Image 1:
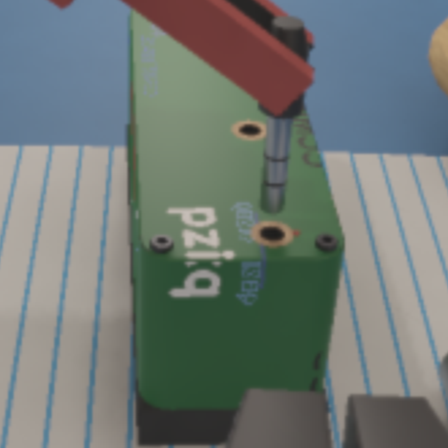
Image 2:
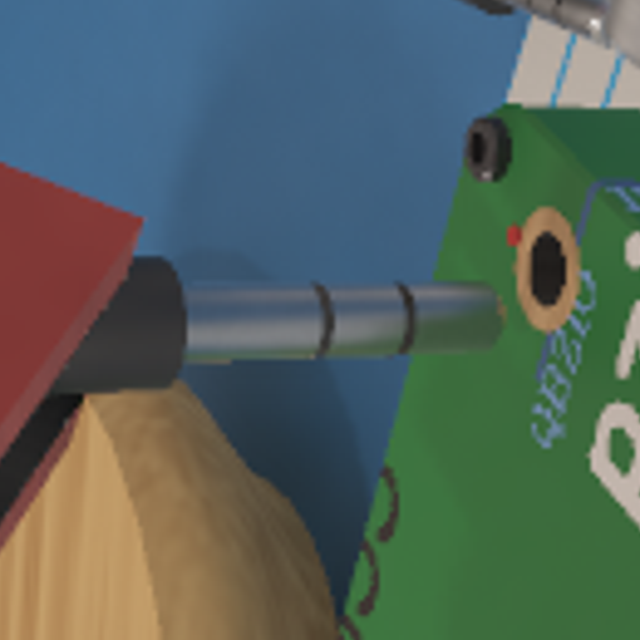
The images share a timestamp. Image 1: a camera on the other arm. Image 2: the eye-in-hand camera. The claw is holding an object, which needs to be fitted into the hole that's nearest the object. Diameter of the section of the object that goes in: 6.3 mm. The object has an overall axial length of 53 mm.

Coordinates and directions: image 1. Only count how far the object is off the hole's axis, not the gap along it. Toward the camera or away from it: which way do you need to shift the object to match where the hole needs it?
Toward
